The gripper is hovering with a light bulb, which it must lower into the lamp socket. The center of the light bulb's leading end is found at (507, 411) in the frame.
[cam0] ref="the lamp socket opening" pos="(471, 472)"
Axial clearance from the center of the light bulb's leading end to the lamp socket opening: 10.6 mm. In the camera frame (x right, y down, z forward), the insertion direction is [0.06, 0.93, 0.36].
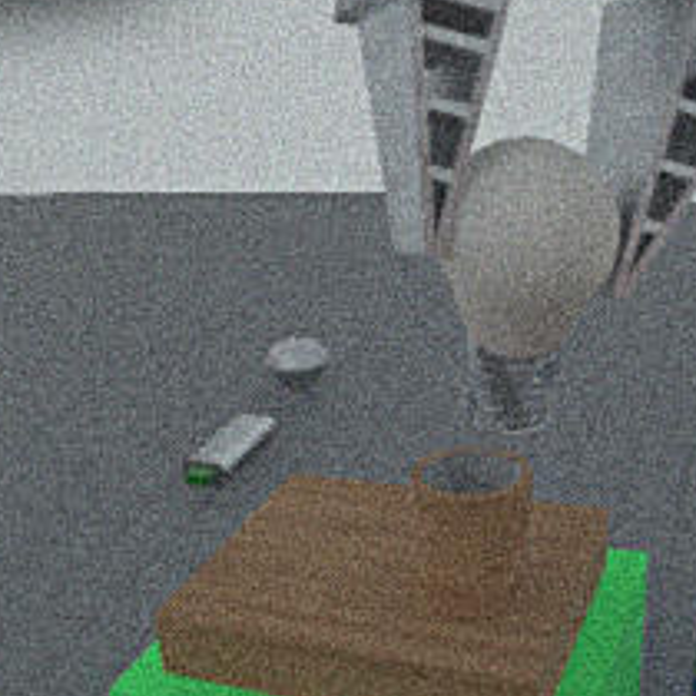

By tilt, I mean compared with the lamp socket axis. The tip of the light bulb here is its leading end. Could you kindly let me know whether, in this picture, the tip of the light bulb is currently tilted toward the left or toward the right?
The tip is tilted toward the left.

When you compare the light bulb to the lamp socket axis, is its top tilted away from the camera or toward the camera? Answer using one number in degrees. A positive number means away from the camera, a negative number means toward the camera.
-12
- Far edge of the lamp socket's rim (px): (471, 451)
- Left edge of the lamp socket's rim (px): (421, 473)
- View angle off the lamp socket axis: 64°
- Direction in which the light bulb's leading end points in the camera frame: [-0.02, 0.83, 0.56]
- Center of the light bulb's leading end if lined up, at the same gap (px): (469, 418)
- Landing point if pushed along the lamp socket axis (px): (507, 464)
